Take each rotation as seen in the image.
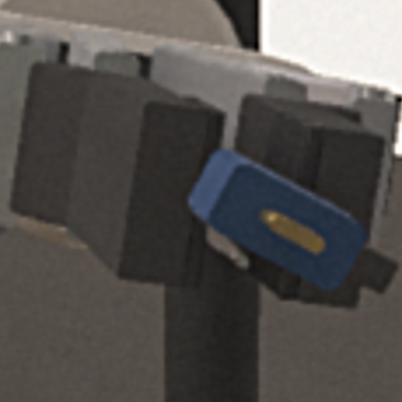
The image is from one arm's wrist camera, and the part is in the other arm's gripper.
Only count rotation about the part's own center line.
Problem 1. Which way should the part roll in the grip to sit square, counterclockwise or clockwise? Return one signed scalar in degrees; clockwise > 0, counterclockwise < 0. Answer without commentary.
-20
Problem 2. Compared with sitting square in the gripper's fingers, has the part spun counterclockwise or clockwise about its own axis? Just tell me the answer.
clockwise
